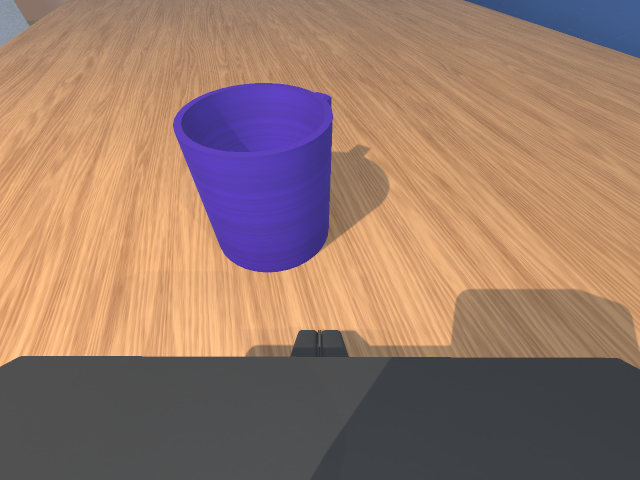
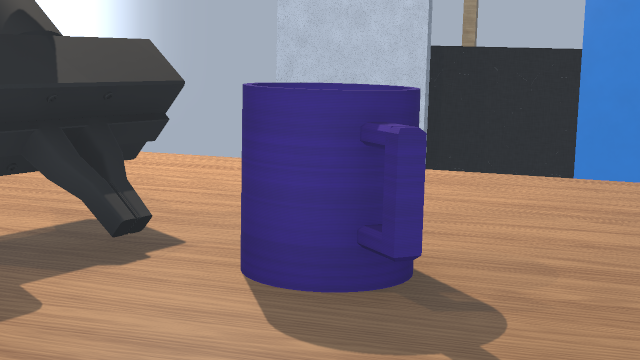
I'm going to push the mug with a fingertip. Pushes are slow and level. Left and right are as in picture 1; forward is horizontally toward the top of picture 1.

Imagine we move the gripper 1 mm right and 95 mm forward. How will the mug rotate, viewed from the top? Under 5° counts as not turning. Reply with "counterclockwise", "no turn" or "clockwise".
counterclockwise

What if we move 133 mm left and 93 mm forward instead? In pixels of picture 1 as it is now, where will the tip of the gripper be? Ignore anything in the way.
(120, 205)
